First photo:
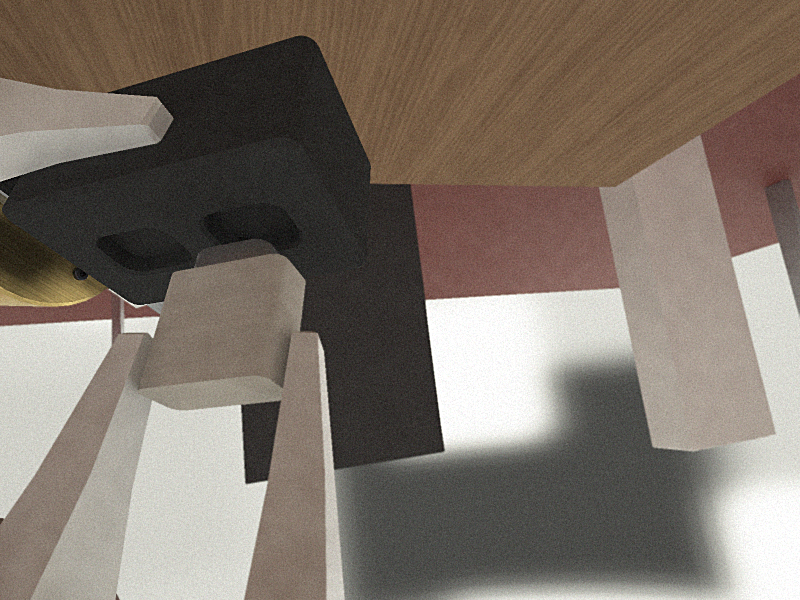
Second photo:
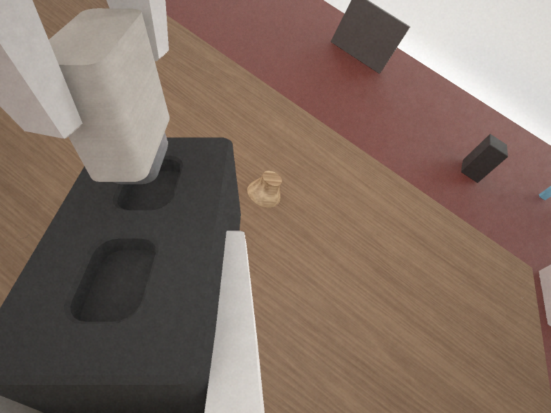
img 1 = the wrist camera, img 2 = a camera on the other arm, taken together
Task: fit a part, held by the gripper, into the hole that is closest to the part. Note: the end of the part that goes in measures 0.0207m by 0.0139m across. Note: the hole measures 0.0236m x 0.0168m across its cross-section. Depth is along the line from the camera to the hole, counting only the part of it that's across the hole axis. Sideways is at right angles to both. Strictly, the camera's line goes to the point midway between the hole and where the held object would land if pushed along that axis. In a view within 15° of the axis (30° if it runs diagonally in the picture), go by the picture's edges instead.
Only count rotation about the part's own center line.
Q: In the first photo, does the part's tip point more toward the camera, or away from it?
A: Away

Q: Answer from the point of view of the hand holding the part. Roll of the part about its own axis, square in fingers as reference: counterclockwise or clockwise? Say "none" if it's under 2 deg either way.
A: Counterclockwise

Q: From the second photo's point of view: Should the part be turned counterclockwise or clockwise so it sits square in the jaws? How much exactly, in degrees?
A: Clockwise, 15 deg

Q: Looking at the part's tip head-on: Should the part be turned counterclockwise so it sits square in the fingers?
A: Yes
